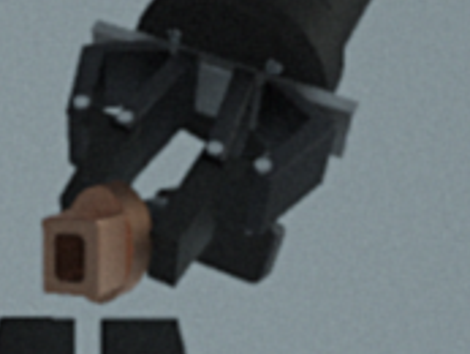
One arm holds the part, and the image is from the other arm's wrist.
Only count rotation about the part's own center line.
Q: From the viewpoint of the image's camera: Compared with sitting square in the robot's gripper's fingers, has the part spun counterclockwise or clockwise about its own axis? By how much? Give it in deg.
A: counterclockwise, 17°
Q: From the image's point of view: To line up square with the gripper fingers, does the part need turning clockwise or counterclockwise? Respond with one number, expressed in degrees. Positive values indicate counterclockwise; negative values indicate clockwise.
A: -17
